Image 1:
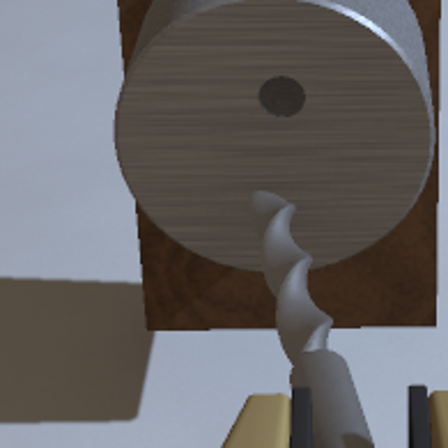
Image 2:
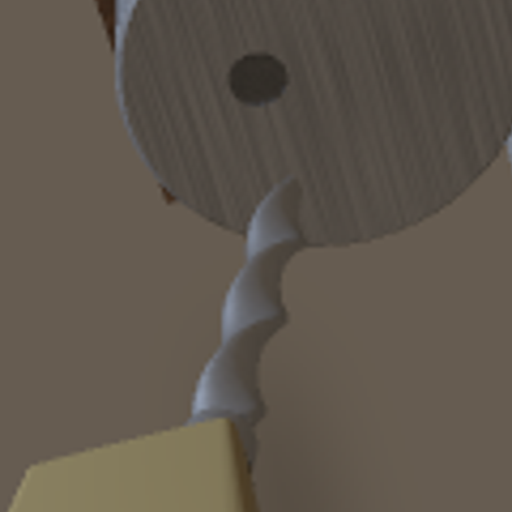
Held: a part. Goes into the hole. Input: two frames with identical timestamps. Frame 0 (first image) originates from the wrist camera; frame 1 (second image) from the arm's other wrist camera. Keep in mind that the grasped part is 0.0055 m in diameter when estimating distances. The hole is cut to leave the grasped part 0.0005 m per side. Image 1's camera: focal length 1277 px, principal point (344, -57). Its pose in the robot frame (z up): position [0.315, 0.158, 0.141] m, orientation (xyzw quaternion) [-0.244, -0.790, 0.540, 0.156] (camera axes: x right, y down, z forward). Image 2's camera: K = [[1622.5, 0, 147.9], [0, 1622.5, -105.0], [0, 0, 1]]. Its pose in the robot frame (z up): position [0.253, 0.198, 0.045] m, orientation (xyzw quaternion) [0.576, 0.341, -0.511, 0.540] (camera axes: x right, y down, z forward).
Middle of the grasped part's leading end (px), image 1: (270, 203)
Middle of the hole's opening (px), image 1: (281, 97)
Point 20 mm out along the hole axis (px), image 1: (274, 174)
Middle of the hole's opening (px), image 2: (258, 79)
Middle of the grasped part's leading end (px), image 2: (287, 202)
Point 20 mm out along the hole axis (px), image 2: (271, 177)
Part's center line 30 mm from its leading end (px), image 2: (239, 371)
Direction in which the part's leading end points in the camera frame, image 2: [0.20, -0.25, 0.95]
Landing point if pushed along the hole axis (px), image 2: (269, 80)
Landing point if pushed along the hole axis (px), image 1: (279, 104)
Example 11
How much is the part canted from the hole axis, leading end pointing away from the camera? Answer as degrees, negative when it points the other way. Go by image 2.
+8
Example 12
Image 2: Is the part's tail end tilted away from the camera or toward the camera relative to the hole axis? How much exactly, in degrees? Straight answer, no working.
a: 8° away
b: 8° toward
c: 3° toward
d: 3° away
b
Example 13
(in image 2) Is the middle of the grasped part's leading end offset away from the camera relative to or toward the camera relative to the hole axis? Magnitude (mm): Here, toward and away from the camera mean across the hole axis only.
0 mm
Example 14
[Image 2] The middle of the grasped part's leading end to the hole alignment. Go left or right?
Left
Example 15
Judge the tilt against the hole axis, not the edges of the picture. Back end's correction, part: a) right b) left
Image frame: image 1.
b
